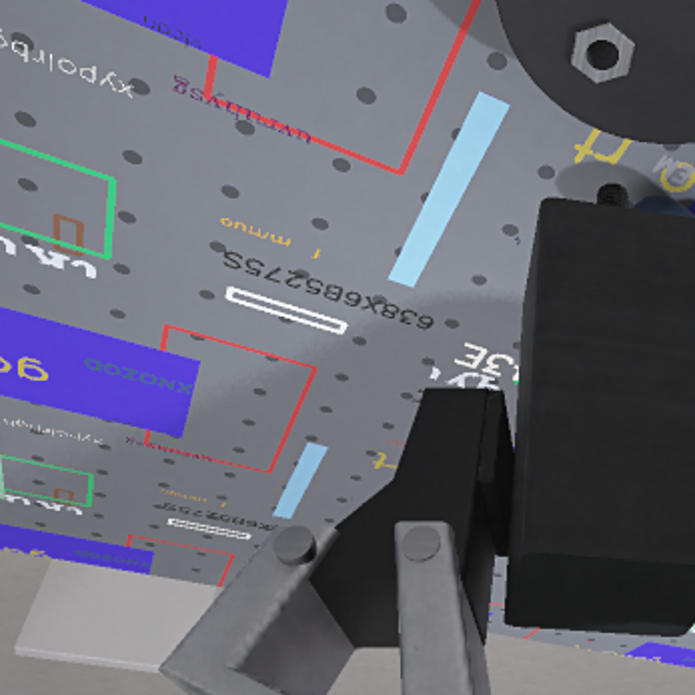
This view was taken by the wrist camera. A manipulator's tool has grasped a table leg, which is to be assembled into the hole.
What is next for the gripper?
Shift the table leg 2.3 mm left. Then guide it straight in.
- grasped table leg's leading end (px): (612, 194)
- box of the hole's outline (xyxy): [585, 39, 619, 70]
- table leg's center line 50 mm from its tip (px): (612, 417)
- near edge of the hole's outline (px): (602, 39)
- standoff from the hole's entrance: 45.3 mm
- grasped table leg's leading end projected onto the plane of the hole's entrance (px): (612, 55)
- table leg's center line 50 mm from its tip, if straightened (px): (612, 417)
